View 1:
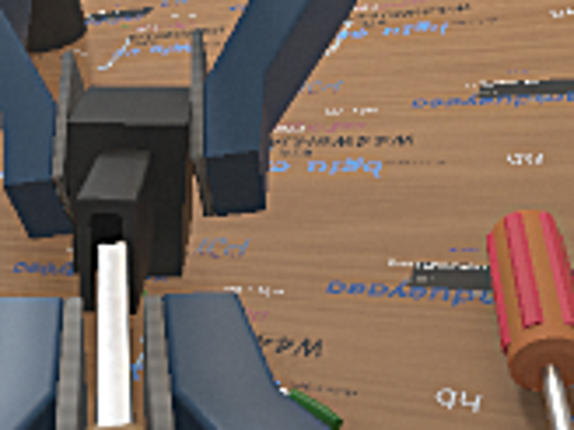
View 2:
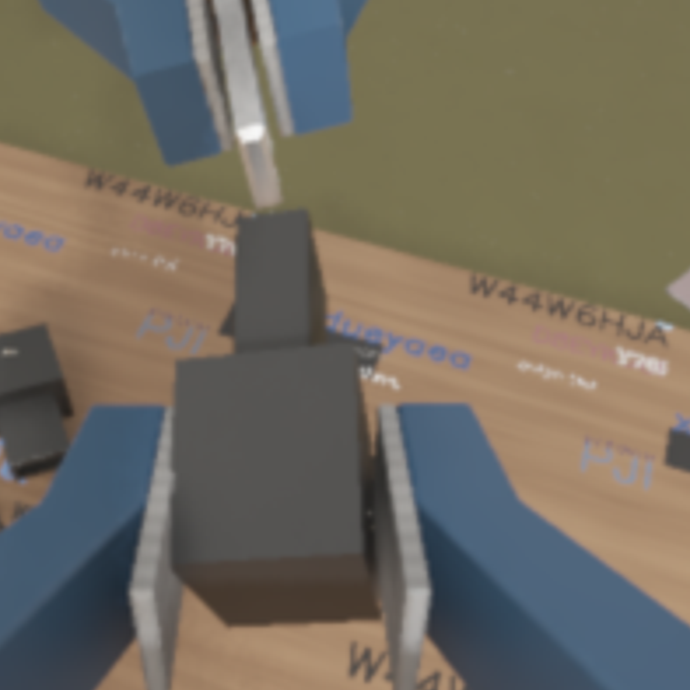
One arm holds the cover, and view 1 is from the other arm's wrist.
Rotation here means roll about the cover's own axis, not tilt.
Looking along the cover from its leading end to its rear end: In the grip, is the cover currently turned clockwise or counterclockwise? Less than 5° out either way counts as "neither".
clockwise

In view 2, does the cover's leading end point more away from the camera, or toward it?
away

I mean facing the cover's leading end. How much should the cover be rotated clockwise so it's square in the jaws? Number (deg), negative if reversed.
-10
